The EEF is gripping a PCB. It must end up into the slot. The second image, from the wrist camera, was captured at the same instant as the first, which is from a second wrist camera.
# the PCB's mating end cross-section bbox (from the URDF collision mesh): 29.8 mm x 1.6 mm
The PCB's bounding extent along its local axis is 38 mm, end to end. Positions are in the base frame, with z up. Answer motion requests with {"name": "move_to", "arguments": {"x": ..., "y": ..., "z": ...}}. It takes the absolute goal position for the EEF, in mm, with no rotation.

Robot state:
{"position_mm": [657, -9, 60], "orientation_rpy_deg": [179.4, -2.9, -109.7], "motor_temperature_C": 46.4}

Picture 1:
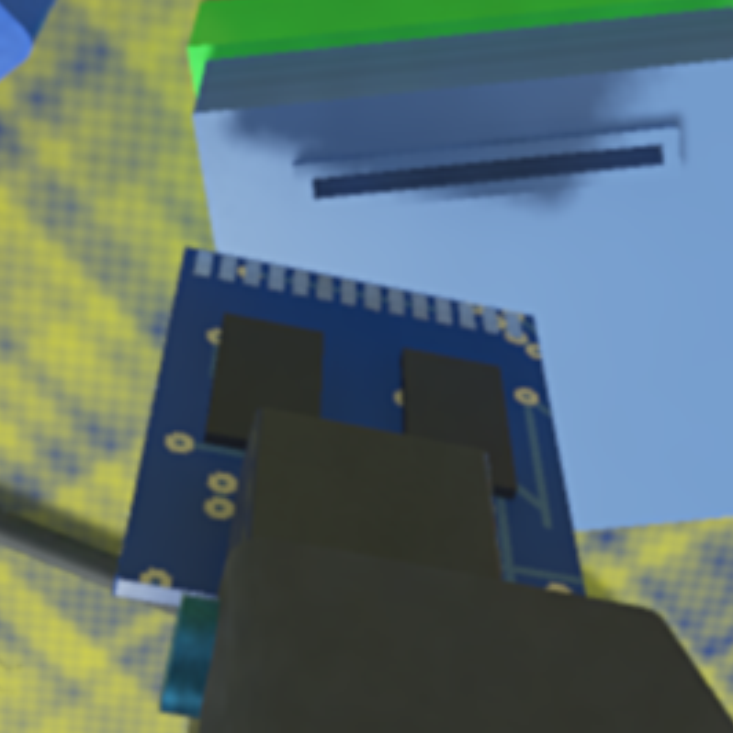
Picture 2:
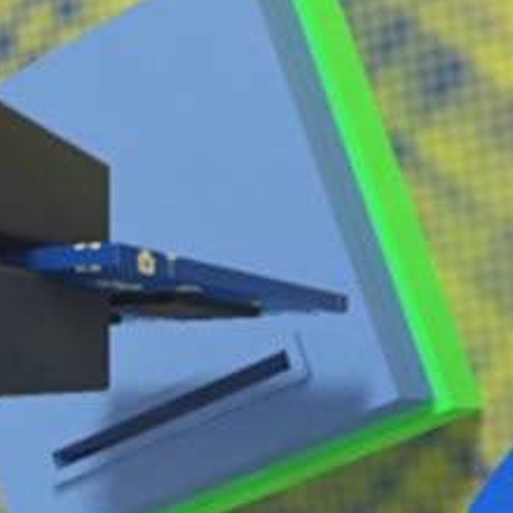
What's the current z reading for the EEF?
60

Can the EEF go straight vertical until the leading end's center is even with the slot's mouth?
{"name": "move_to", "arguments": {"x": 657, "y": -9, "z": 53}}

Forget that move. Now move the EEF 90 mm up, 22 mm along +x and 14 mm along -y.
{"name": "move_to", "arguments": {"x": 679, "y": -23, "z": 150}}

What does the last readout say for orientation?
[179.4, -2.9, -109.7]
